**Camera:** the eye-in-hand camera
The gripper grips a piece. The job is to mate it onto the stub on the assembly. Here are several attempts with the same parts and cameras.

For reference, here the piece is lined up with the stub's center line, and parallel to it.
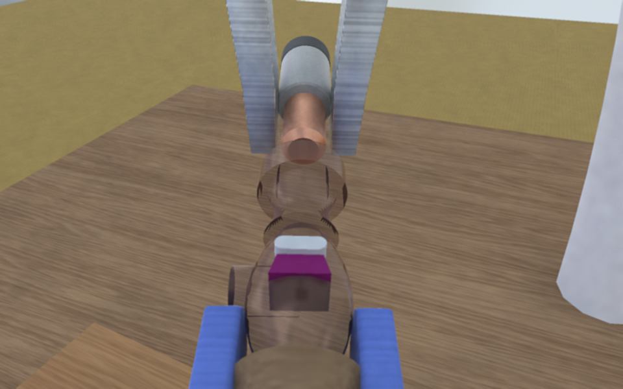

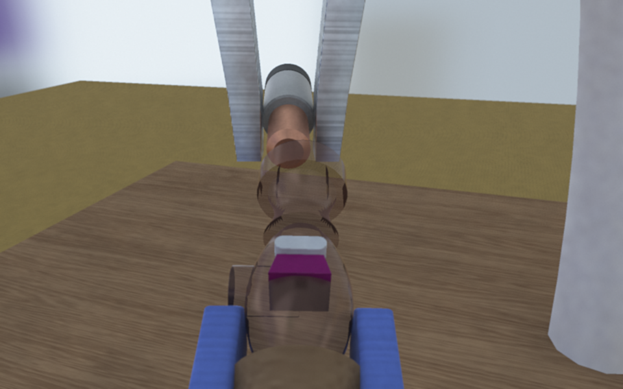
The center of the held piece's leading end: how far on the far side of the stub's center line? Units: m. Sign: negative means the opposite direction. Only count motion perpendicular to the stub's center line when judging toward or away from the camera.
0.0000
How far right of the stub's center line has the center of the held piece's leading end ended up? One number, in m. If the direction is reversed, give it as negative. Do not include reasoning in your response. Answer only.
+0.0036
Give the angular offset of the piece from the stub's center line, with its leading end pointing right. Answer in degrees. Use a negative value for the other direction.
+2.6
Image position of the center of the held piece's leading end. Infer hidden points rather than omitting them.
[302, 174]
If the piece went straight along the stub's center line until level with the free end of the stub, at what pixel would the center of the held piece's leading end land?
[301, 151]
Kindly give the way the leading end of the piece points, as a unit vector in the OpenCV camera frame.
[0.00, -0.65, 0.76]

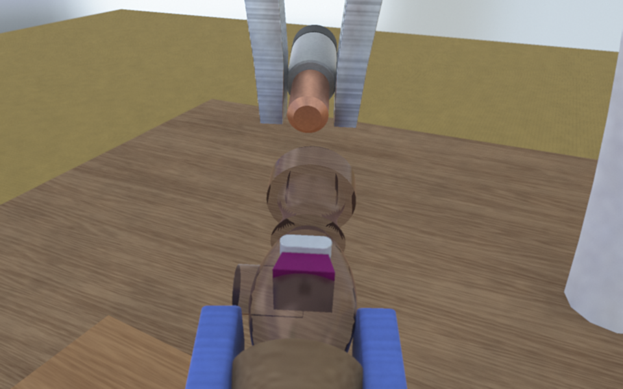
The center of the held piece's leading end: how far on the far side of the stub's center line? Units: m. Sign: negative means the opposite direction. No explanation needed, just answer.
+0.0032
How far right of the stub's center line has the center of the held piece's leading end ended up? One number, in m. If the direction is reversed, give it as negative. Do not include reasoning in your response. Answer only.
+0.0029
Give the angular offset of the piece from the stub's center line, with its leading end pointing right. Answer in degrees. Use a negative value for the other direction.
+0.2
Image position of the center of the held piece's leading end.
[312, 181]
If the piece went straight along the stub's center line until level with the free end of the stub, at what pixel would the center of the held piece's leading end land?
[316, 128]
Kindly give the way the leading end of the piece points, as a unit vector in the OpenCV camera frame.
[0.04, -0.60, 0.80]
